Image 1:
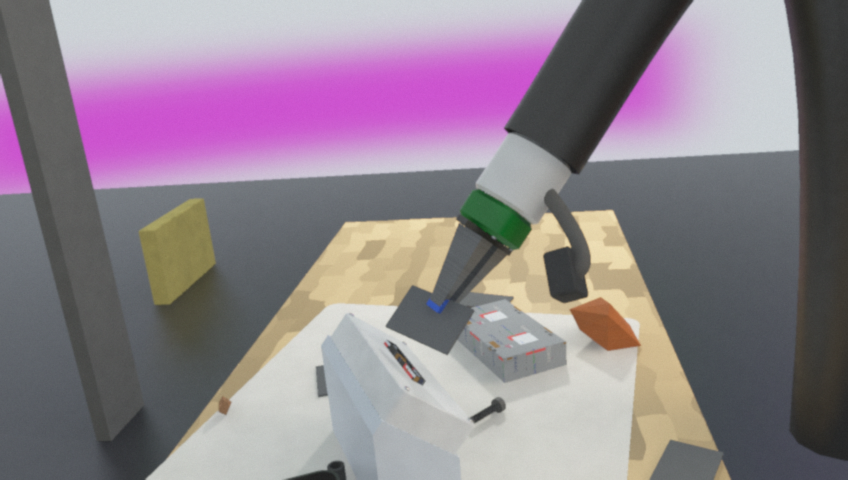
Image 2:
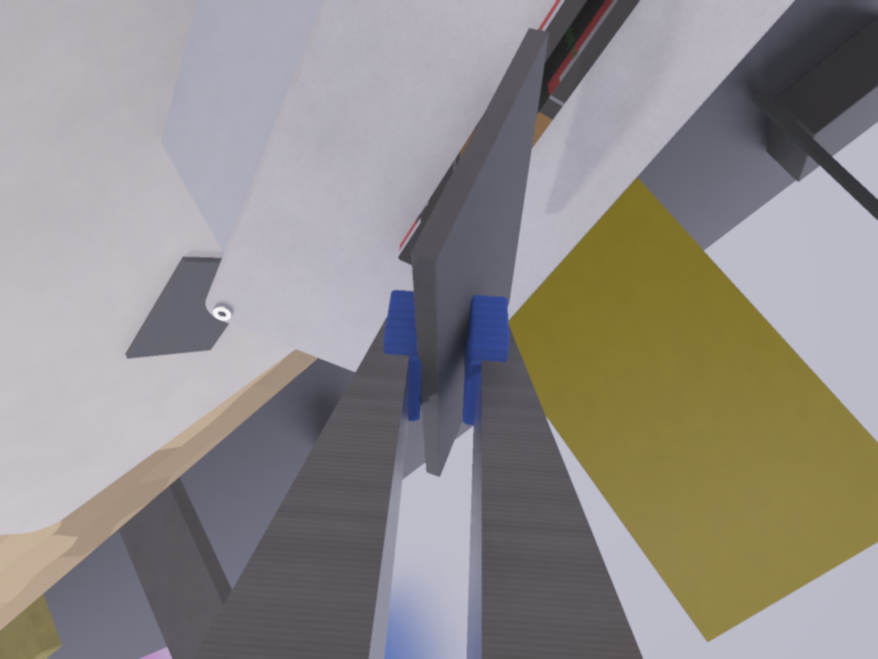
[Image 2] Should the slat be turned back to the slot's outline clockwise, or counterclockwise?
clockwise

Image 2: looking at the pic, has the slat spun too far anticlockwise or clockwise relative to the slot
anticlockwise

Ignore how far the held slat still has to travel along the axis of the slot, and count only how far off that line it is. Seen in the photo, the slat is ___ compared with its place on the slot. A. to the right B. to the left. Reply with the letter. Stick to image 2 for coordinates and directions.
A

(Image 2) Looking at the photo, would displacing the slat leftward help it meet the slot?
Yes

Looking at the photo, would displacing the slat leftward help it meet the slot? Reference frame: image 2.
Yes

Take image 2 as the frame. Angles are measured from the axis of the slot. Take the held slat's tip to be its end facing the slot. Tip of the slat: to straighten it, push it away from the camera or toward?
Away

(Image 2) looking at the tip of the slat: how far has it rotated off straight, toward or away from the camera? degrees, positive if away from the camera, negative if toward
-10°

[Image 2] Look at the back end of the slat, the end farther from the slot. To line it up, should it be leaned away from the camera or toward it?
Toward it

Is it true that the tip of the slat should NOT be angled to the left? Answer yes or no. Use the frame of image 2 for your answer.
no

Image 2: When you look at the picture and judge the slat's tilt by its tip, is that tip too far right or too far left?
The tip is too far right.

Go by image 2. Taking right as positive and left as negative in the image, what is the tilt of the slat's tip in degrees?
19°
